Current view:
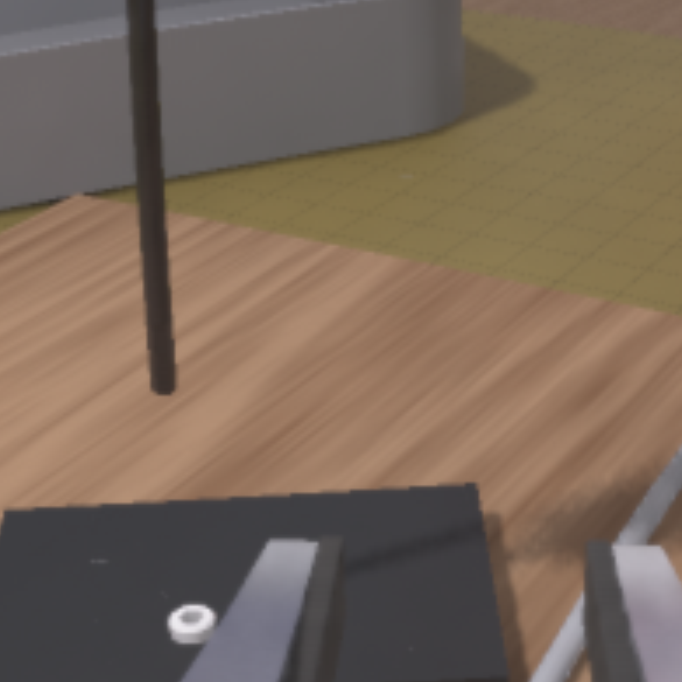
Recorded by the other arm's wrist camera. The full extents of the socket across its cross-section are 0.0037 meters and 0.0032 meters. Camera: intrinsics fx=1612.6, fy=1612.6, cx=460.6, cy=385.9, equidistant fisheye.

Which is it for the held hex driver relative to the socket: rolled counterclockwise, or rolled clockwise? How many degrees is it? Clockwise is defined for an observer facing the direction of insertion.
Unclear from this view: probably between 24° clockwise and 33° counterclockwise. I'd look again from closer, or from another side.
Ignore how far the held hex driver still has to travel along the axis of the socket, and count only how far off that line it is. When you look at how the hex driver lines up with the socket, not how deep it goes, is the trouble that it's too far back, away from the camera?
Yes
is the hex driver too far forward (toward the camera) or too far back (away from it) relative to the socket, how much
too far back, 2.5 mm
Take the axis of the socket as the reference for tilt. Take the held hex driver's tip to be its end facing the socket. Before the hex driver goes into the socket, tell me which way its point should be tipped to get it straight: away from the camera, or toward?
Toward
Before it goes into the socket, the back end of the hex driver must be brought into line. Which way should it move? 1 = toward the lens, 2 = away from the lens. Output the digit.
2
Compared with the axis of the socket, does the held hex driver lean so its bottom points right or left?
Left
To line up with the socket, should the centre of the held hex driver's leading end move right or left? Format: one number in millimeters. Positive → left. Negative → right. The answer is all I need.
+0.4
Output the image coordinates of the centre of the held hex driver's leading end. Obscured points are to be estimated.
(164, 390)
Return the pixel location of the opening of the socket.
(191, 616)
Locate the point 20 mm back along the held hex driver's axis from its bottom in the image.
(154, 245)
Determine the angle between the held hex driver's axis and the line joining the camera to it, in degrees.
61
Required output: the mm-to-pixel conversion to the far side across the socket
4.3
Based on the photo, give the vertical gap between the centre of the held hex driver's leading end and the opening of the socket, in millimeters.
33.5
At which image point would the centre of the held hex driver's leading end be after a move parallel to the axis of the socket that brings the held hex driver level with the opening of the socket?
(192, 606)
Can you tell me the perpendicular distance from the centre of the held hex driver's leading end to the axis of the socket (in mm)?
2.5
